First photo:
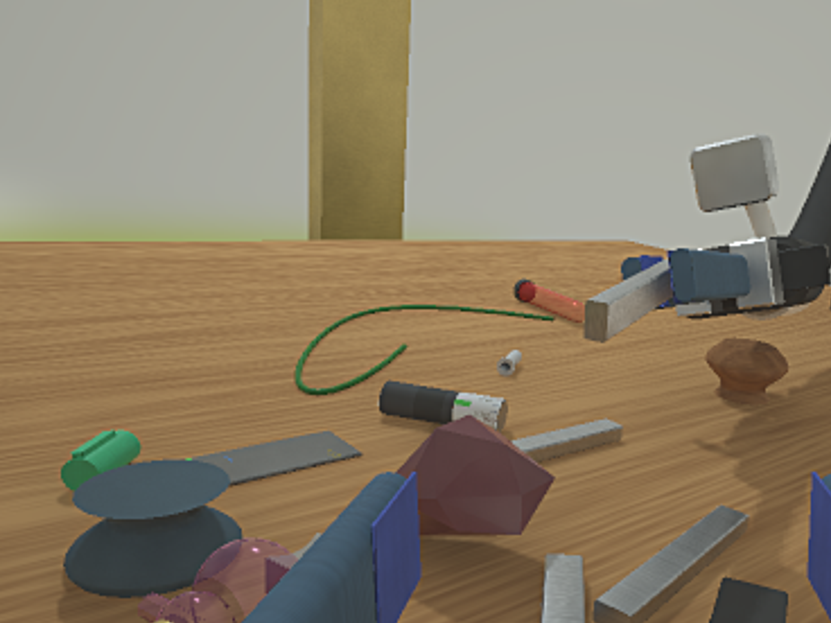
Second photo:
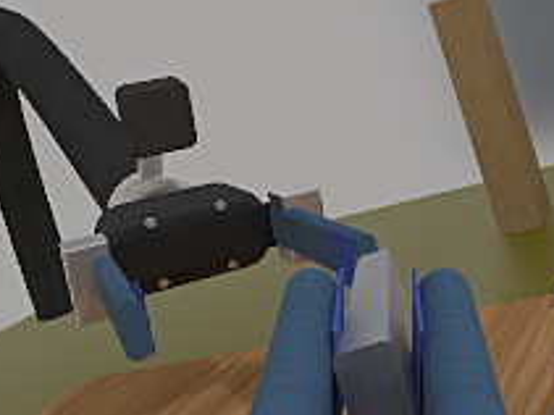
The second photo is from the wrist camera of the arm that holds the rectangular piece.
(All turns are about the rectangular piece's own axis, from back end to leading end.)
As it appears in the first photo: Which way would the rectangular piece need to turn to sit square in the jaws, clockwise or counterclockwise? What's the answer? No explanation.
Counterclockwise

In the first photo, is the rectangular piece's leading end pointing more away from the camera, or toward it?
Toward

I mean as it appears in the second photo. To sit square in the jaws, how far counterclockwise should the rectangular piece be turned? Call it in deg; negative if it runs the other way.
-18

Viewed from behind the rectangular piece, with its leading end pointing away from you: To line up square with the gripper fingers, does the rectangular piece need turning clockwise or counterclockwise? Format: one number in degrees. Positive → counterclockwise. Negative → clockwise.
-18

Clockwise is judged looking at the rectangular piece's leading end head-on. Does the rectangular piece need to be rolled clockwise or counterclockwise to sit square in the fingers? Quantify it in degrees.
18° counterclockwise
